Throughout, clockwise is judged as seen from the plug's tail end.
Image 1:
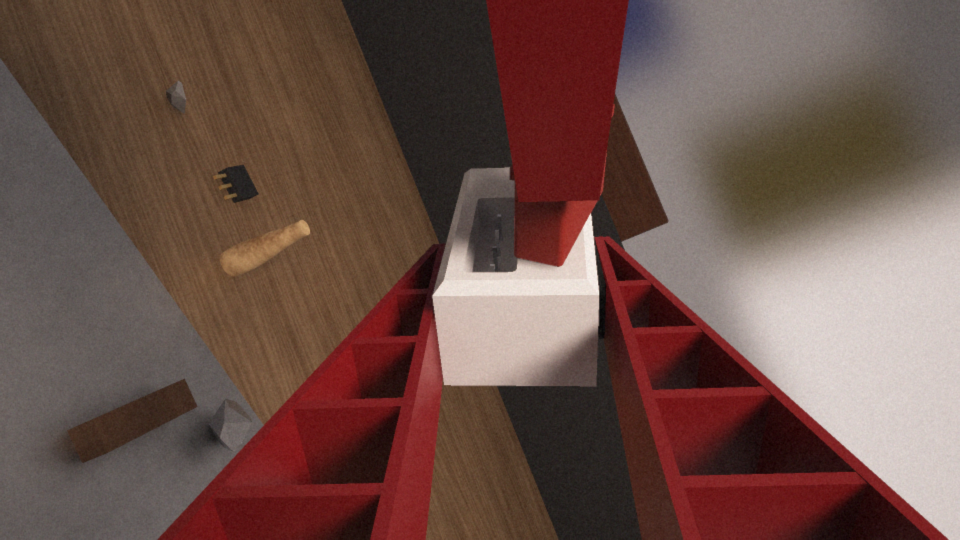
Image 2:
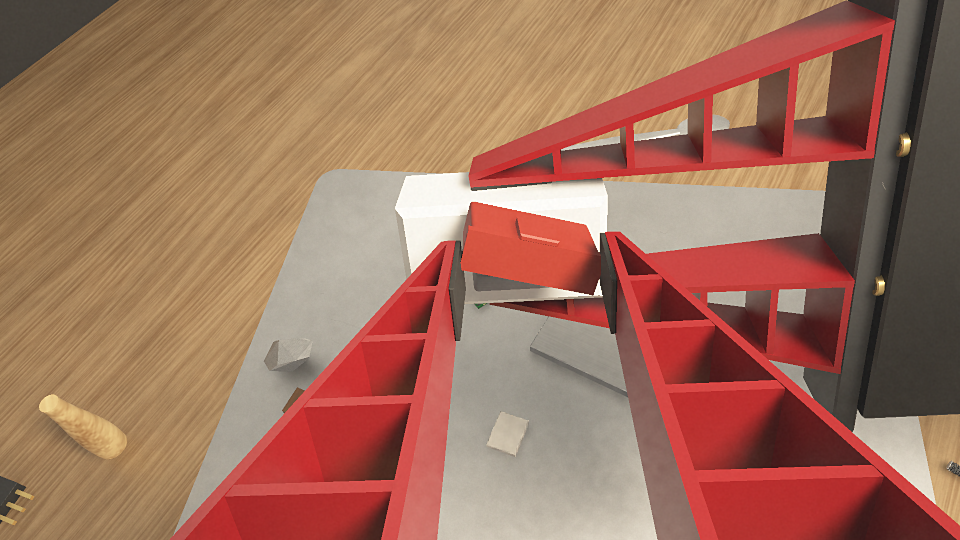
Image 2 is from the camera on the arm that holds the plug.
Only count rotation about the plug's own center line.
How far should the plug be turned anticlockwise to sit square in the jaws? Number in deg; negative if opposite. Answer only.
17.8
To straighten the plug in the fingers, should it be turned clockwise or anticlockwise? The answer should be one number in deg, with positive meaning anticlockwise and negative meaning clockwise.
17.8
